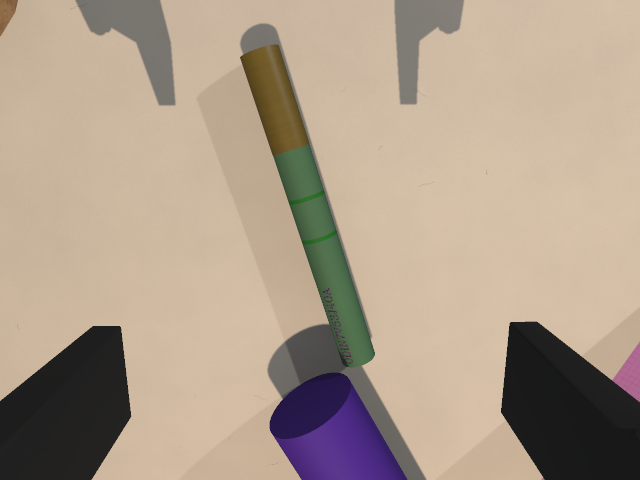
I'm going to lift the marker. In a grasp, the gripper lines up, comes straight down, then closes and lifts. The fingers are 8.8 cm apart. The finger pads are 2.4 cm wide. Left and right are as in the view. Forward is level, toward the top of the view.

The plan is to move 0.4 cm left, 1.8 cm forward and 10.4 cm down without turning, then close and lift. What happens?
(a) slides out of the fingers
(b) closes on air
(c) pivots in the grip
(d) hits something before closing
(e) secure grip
e
